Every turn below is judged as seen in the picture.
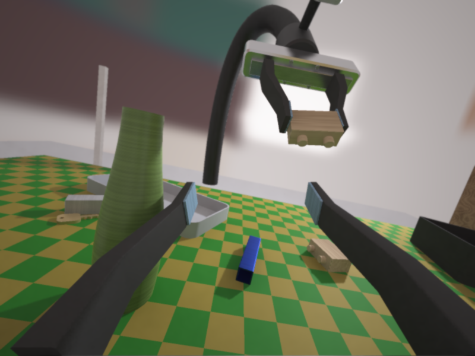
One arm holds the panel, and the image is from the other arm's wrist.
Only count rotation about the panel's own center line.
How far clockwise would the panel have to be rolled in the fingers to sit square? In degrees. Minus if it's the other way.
9
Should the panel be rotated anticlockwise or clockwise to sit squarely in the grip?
Clockwise
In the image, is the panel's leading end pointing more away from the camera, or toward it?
Toward
